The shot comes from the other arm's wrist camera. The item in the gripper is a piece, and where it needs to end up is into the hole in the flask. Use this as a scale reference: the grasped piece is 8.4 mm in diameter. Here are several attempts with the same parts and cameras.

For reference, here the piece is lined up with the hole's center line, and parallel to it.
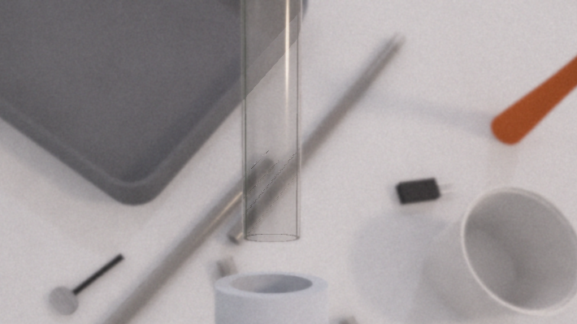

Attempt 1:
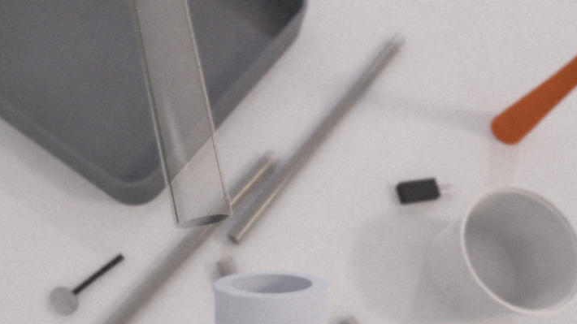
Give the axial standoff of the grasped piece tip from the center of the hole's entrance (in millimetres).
9.1

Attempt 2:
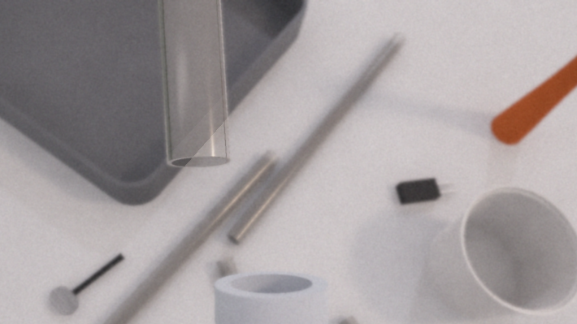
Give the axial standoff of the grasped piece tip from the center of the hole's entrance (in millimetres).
17.4

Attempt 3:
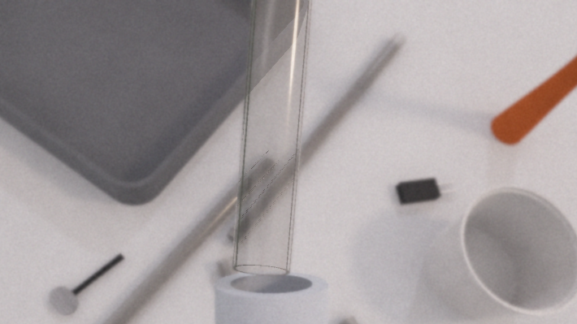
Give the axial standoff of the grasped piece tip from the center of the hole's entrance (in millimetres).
2.1

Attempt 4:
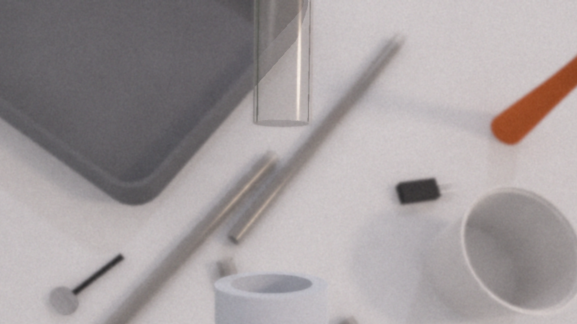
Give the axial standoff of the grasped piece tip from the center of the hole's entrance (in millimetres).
22.9

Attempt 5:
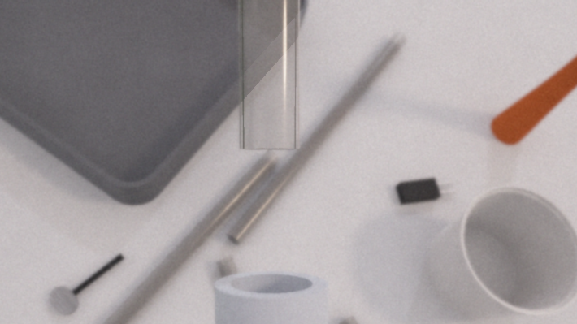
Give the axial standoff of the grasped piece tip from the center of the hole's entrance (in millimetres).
19.2

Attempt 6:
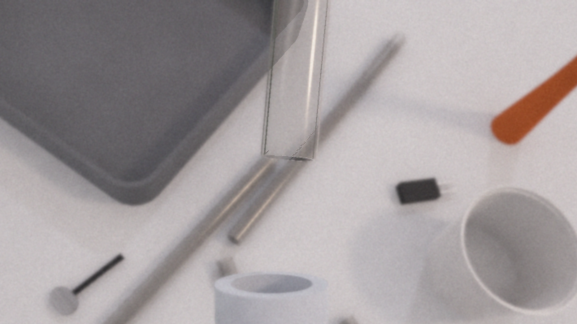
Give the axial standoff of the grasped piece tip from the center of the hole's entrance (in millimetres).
18.0
